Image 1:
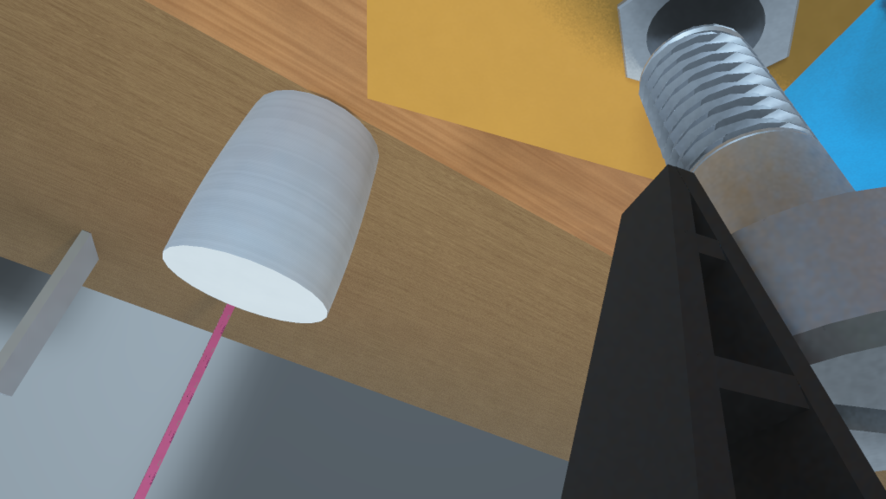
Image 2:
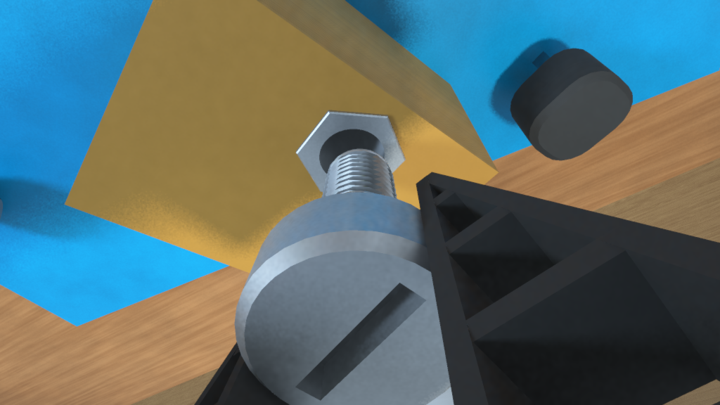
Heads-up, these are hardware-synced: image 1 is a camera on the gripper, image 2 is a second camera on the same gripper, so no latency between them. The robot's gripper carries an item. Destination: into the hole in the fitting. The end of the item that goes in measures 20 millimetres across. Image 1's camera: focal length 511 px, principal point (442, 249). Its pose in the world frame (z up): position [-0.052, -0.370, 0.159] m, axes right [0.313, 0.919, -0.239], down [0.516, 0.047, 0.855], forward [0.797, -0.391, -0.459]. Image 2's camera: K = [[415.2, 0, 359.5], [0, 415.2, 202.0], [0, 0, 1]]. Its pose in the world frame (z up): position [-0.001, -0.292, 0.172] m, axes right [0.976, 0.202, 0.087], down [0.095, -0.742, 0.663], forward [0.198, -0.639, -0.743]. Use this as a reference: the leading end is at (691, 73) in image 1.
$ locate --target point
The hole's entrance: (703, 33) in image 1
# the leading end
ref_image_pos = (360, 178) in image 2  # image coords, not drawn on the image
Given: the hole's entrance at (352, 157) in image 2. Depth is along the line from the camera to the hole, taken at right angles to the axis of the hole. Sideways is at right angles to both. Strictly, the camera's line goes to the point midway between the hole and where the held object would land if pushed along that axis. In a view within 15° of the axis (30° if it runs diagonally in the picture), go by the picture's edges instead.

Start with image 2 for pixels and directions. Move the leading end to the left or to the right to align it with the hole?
Left

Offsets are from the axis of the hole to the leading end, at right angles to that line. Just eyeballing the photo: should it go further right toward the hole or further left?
It should go further left.

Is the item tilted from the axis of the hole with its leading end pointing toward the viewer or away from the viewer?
Away

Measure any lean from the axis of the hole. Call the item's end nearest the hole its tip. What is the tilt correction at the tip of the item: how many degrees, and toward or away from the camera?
17° toward the camera

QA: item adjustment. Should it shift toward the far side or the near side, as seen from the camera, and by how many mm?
Near side, 2.3 mm

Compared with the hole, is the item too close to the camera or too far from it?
Too far

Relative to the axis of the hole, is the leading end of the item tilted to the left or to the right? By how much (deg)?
Right, 4°

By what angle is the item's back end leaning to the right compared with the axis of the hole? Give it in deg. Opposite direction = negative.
-4
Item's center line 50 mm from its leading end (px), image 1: (805, 284)
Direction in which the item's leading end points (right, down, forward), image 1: [0.04, -0.75, 0.66]
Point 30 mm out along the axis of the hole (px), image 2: (360, 225)
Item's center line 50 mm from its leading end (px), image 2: (358, 277)
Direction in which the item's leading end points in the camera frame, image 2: [0.01, -0.43, 0.90]
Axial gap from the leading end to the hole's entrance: 8.3 mm
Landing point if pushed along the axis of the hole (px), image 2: (357, 162)
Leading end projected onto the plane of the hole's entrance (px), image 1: (692, 43)
